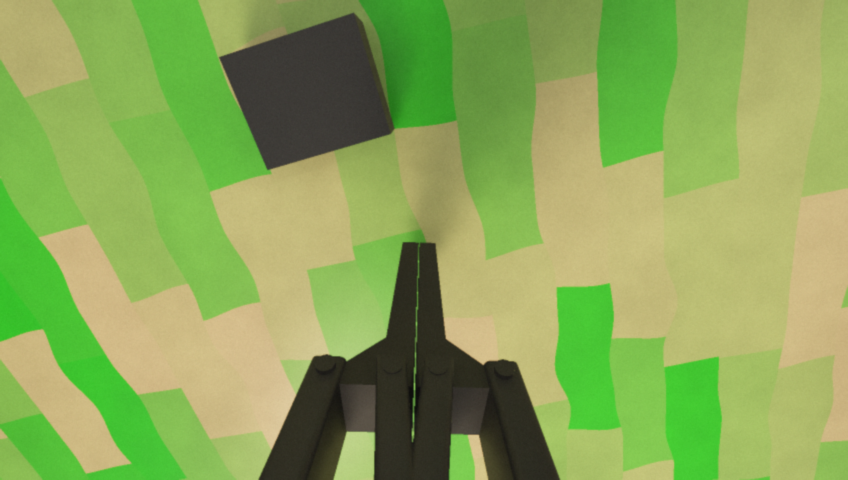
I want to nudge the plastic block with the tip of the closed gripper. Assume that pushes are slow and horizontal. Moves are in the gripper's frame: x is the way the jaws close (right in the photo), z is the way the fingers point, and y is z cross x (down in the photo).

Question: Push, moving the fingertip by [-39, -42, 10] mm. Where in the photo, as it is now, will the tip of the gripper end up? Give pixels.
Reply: [297, 135]

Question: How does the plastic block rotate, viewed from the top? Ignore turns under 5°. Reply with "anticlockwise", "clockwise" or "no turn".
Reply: clockwise
